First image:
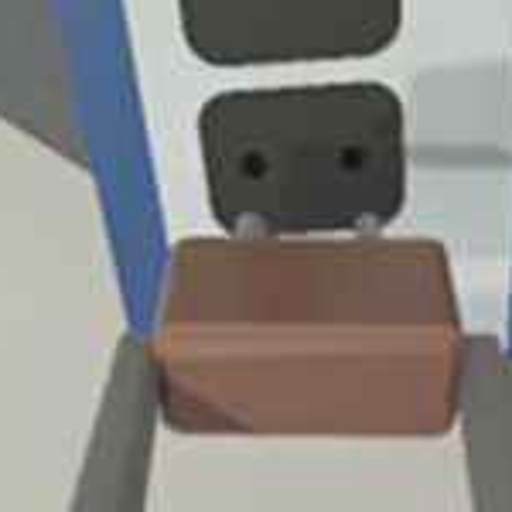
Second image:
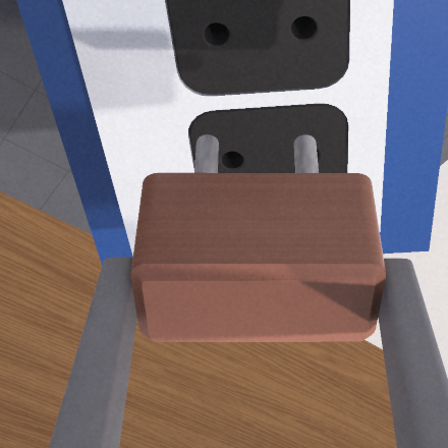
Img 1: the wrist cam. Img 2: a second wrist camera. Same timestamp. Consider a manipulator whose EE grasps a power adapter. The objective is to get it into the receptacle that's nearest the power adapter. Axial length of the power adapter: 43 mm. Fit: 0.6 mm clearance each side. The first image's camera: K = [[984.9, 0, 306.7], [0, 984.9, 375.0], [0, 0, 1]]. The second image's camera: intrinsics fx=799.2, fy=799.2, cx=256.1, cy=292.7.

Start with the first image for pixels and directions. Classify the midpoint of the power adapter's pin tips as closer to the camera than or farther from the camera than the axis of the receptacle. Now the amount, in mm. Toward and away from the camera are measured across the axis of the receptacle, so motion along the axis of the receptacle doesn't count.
closer, 5 mm
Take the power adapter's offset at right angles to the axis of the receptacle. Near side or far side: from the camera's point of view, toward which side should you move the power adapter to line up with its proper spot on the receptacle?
Far side
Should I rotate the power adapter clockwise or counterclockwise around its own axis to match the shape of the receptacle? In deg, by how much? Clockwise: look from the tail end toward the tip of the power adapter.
counterclockwise, 5°
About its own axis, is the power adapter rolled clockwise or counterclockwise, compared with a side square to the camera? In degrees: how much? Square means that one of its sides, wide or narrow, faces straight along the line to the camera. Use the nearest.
0°
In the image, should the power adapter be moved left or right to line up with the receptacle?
Left
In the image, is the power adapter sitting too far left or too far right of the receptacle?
Right
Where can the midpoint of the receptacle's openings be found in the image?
(303, 163)
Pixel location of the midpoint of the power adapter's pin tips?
(309, 223)
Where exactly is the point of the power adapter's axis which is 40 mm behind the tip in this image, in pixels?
(308, 375)
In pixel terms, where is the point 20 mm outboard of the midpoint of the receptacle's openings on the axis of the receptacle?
(303, 214)
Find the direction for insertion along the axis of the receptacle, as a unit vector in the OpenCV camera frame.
[0.00, -0.62, 0.78]
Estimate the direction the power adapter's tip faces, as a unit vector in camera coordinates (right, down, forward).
[0.00, -0.62, 0.78]
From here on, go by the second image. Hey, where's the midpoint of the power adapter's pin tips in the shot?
(256, 142)
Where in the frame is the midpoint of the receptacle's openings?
(260, 32)
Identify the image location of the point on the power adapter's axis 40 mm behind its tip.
(258, 296)
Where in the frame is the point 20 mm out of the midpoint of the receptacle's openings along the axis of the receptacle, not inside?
(261, 85)
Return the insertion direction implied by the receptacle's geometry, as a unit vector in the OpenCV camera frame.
[-0.01, -0.75, 0.66]
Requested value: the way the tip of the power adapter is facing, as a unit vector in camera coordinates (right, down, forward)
[-0.01, -0.75, 0.66]
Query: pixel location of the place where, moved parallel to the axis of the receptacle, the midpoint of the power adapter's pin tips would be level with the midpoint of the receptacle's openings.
(255, 51)
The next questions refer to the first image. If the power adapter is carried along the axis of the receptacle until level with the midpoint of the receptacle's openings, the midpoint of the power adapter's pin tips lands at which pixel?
(309, 139)
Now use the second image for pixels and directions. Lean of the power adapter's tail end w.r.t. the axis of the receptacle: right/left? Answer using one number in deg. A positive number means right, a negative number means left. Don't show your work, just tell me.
0
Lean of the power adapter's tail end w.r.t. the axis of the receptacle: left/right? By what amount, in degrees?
0°
